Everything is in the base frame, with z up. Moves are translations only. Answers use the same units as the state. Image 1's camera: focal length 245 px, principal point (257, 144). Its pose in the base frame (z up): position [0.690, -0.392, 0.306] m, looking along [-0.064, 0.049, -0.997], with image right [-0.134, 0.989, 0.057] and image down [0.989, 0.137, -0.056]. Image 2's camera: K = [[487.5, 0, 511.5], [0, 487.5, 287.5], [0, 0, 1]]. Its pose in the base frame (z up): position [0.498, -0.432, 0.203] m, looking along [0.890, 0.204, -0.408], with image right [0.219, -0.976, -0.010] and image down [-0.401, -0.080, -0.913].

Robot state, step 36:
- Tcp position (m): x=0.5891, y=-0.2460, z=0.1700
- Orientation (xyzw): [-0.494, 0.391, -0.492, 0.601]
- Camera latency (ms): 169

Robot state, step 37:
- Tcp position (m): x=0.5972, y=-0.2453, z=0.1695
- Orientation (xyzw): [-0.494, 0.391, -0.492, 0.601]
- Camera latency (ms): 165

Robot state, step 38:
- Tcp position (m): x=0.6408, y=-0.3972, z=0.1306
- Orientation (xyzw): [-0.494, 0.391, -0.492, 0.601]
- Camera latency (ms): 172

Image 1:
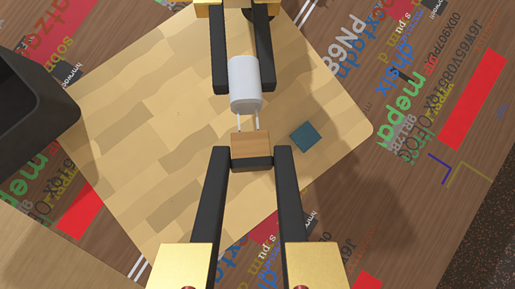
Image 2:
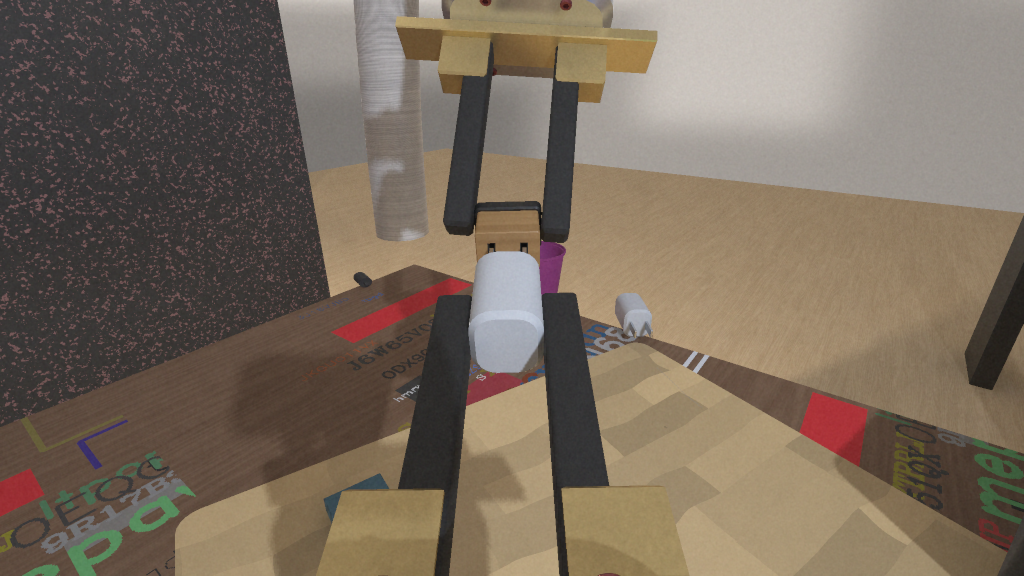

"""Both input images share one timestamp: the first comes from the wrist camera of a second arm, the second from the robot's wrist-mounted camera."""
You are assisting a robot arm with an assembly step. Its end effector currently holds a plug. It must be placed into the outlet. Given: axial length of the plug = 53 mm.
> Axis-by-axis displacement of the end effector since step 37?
x=0.0436, y=-0.1519, z=-0.0389

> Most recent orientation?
[-0.494, 0.391, -0.492, 0.601]
